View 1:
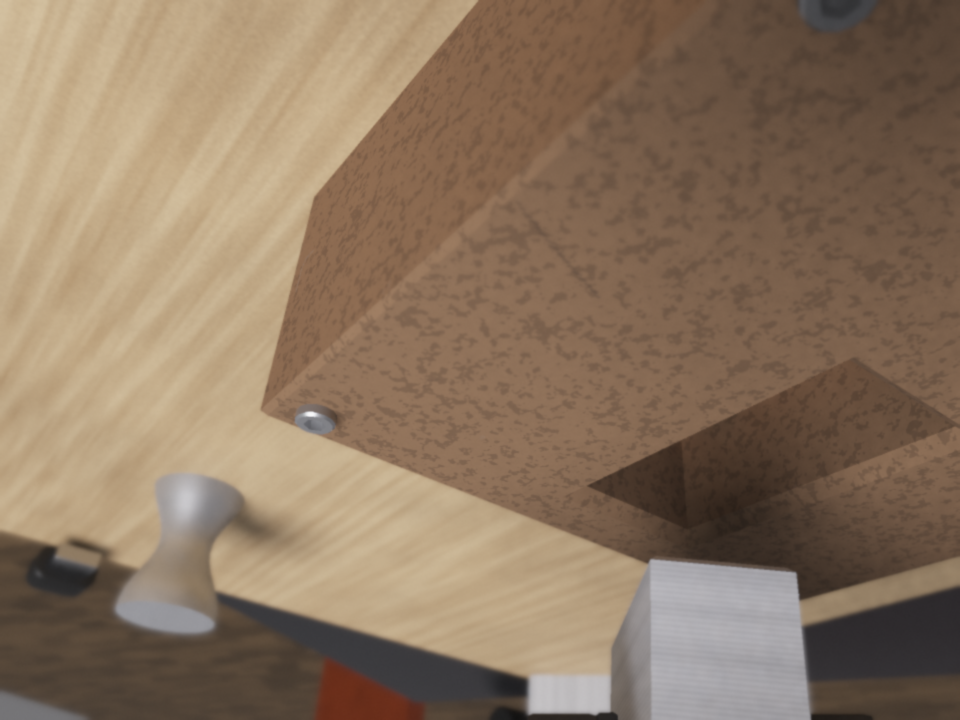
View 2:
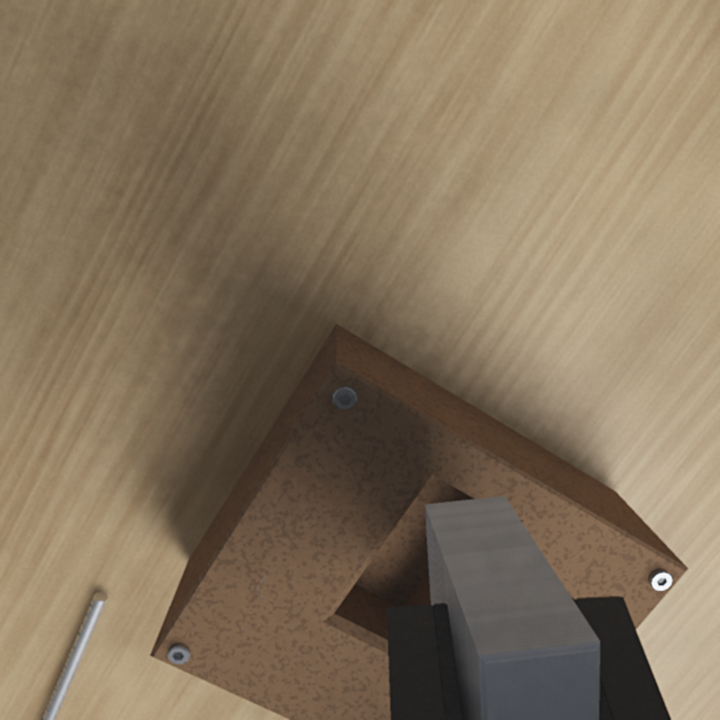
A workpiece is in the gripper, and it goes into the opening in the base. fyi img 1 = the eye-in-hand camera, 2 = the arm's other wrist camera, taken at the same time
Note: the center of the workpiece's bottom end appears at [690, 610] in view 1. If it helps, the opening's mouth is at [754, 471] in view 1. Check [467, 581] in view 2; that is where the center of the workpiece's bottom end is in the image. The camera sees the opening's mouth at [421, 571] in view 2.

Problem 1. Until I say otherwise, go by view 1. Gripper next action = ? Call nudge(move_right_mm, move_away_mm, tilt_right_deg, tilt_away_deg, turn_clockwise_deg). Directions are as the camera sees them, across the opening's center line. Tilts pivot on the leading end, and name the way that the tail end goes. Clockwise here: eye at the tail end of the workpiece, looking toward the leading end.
nudge(9.7, -6.1, 2, -2, 37)
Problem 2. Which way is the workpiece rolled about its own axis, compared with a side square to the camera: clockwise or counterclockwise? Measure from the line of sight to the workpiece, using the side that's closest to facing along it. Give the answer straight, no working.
clockwise
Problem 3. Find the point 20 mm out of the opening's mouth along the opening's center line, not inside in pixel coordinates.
[772, 622]
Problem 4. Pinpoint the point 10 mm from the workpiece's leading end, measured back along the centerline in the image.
[692, 690]
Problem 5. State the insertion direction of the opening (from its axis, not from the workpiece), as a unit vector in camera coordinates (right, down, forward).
[0.07, -0.82, 0.57]
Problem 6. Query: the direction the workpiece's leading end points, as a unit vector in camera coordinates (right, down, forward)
[0.10, -0.84, 0.54]
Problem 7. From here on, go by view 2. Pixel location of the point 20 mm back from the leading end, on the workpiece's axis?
[495, 650]
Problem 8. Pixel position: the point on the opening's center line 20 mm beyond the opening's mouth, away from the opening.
[434, 632]
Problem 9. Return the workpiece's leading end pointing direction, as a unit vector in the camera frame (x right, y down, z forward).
[-0.06, -0.23, 0.97]
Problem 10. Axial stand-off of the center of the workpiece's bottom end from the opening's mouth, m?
0.0162 m
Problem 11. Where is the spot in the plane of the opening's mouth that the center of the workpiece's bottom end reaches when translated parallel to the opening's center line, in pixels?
[452, 537]
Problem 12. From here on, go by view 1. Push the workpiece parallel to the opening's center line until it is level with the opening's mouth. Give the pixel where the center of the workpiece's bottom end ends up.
[682, 495]
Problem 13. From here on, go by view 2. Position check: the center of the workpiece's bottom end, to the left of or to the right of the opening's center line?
right
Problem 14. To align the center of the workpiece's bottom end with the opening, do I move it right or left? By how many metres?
0.0093 m left
